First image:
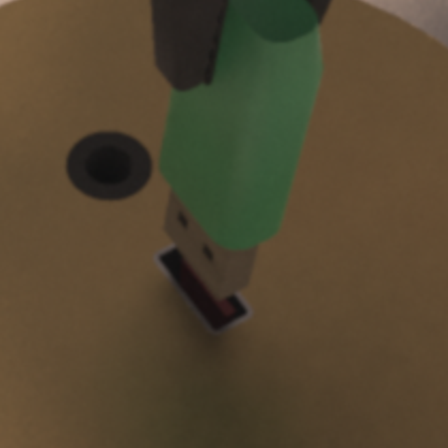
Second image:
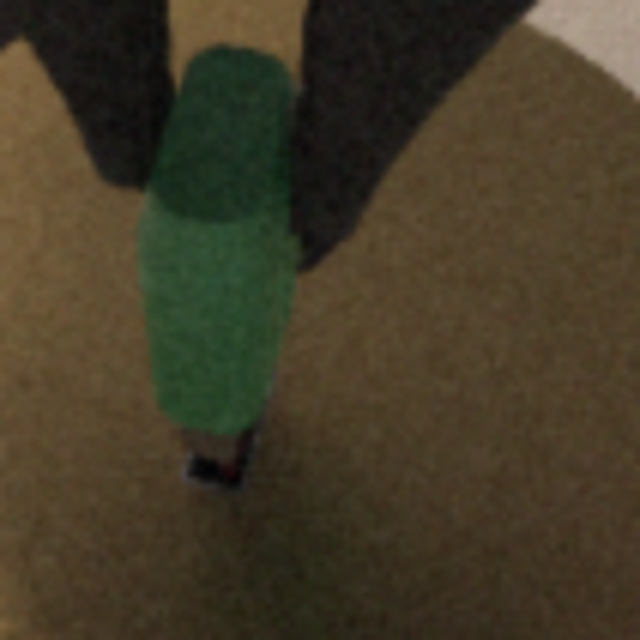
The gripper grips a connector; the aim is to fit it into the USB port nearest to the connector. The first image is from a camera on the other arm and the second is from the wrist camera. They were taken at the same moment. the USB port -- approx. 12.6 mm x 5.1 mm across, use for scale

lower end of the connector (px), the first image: (205,257)
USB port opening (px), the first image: (202,284)
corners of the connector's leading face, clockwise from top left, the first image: (161,228), (193,214), (249,287), (217,302)
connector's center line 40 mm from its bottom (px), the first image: (256,23)
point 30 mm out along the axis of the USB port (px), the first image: (220,131)
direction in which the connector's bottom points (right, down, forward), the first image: [-0.11, 0.58, 0.81]
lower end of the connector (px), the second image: (225,396)
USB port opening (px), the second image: (230,422)
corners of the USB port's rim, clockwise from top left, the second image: (220,355), (273,366), (239,490), (186,478)
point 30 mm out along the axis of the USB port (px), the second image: (199,269)
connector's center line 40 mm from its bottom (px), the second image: (223,165)
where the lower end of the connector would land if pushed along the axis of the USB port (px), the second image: (230,420)
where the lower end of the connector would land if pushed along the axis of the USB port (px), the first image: (202,283)
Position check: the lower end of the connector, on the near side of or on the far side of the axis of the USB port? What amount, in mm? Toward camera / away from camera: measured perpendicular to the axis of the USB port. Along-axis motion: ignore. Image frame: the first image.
far side, 0.1 mm
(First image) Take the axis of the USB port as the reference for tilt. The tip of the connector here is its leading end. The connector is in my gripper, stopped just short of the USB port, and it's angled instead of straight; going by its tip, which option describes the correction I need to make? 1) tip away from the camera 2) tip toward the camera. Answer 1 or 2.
1
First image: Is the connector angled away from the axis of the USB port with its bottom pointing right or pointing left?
left
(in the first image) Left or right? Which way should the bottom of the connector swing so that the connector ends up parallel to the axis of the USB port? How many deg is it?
right, 3.5°
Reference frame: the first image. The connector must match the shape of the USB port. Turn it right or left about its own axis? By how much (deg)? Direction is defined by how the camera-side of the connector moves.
right, 0.7°
